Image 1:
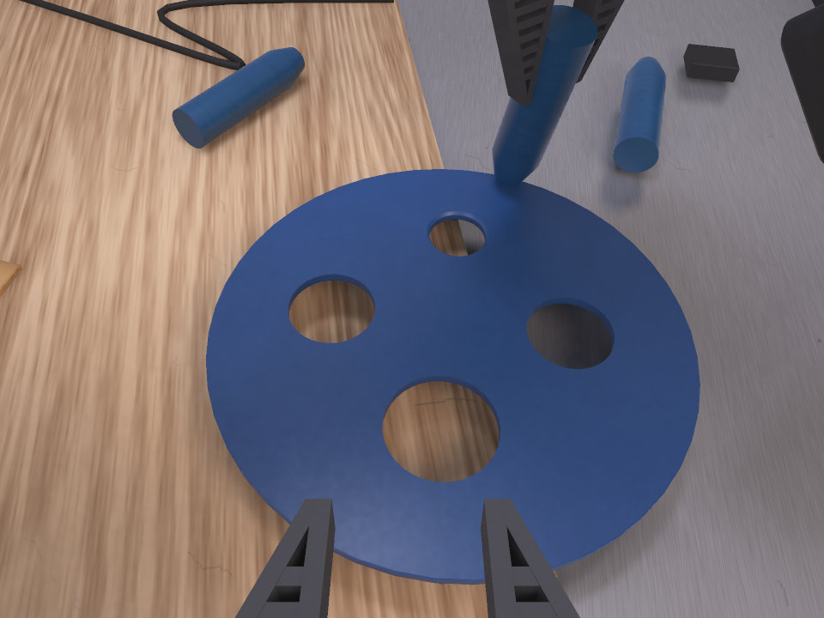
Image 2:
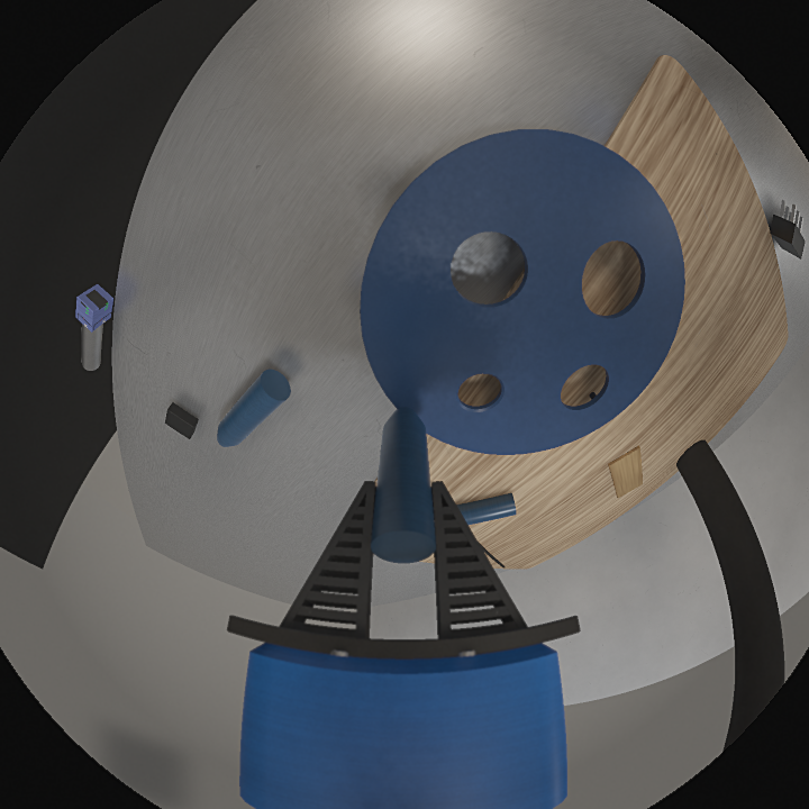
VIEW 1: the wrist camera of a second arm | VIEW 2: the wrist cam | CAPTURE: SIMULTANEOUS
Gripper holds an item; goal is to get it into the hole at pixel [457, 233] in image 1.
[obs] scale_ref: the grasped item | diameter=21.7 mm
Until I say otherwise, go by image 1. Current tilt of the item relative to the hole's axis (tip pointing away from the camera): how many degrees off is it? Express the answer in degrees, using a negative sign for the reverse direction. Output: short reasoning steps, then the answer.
If it were straight, the item would be seen about 49° from end-on
It's seen about 43° from end-on
Its back end leans 49 - 43 = 6° toward the camera, so its tip points away from the camera
Final answer: +6

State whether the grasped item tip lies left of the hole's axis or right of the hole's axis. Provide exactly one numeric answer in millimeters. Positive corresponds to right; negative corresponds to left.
+17.7

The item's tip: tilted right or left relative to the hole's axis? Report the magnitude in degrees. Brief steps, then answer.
Tip at (508, 174)
50 mm back along its center line: (542, 89)
If it were straight, that would be at (527, 76)
The difference has a component of 16.2 px right
At about 2.58 px/mm, that's 16.2 / 2.58 = 6.3 mm
Its back end leans asin(6.3 / 50) = 7° that way, so its tip points left
Final answer: 7° left

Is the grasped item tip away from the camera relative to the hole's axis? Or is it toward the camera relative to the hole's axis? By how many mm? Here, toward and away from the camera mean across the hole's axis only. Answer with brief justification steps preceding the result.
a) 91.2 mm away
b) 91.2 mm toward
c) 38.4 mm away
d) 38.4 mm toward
Image 1: tip at (508, 174), hole at (457, 233)
Image 2: tip at (404, 418), hole at (480, 393)
Let g be the gap along the axis, d the offset away from image 1's camera, and s the offset to the right in image 1
s ≈ 17.7 mm
In image 1 it looks 29.0 mm out along the axis: 0.7 g + 0.72 d - 0.03 s = 29.0
In image 2 it looks -42.3 mm across the axis (right is positive): -0.93 d - 0.37 s = -42.3
Solving: g = 2.6 mm, d = 38.4 mm
Final answer: c
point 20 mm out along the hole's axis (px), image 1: (462, 198)
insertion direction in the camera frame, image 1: [-0.03, 0.60, 0.80]
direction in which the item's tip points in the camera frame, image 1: [-0.14, 0.48, 0.87]
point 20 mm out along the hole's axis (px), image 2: (488, 420)
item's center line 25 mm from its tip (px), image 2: (404, 447)
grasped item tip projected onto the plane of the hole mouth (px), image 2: (404, 414)
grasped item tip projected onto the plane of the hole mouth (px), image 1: (507, 178)
